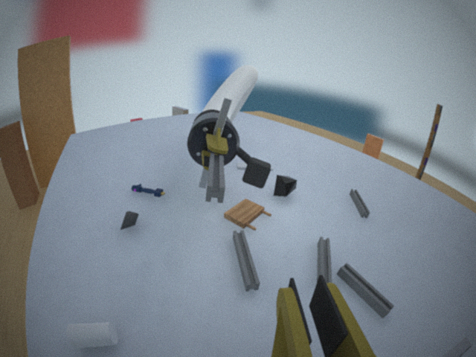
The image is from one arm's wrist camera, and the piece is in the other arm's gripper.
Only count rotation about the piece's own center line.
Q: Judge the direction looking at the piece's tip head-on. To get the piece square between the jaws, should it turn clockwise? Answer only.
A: Yes

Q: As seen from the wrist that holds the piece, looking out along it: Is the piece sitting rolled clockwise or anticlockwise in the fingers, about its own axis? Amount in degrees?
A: Clockwise, 9 degrees

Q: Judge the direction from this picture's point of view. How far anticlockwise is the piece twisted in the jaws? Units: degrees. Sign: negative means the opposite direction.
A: 9
